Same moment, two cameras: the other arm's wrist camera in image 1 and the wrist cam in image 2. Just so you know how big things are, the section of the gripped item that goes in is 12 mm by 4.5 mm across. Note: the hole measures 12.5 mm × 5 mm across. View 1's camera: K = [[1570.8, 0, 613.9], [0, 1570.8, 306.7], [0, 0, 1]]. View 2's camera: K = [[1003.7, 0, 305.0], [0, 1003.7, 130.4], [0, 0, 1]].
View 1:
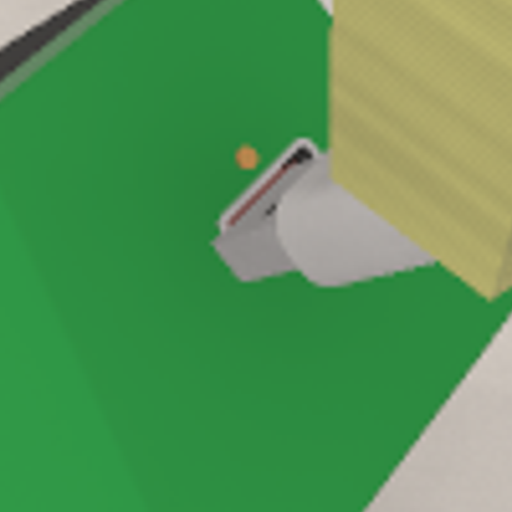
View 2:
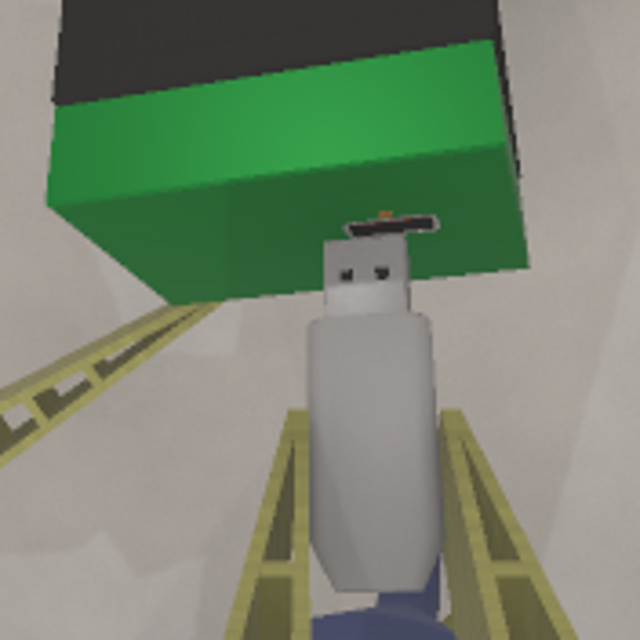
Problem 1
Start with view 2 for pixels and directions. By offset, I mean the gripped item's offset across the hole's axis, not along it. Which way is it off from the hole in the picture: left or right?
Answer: Left

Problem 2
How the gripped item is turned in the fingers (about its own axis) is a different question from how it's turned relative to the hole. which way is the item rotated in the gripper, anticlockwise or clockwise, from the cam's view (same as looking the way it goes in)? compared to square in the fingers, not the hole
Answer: anticlockwise

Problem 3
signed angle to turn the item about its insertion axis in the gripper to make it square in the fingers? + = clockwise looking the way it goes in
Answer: +13.8°

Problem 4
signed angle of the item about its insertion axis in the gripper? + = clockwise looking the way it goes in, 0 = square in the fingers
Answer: -13.8°

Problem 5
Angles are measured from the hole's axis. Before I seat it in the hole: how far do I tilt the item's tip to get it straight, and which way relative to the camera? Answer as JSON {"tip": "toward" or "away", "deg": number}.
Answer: {"tip": "away", "deg": 2.1}

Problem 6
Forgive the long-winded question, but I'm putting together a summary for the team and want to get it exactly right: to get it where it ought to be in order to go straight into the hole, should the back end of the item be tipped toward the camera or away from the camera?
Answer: Toward
